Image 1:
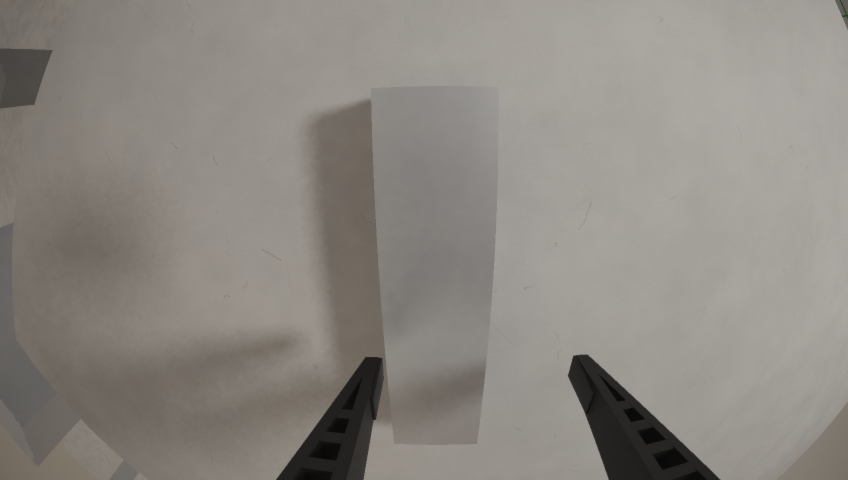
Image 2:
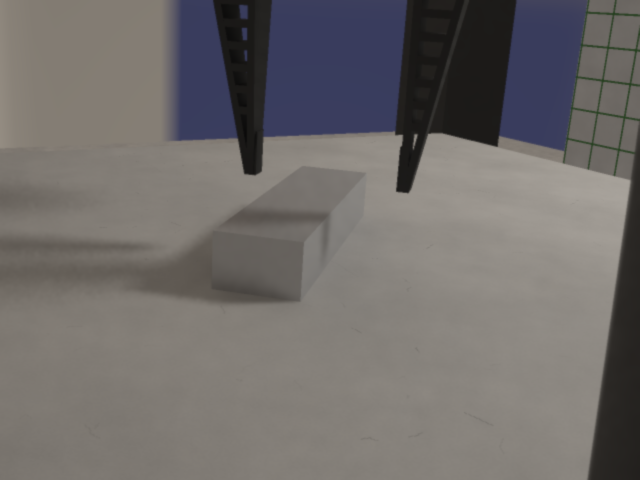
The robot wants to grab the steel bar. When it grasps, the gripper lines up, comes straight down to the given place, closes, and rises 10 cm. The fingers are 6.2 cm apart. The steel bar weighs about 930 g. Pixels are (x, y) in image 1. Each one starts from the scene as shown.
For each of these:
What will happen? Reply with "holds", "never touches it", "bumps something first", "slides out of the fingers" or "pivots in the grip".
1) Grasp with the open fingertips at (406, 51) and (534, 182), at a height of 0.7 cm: slides out of the fingers
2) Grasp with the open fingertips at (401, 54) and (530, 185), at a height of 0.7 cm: slides out of the fingers
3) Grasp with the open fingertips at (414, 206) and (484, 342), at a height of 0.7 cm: bumps something first
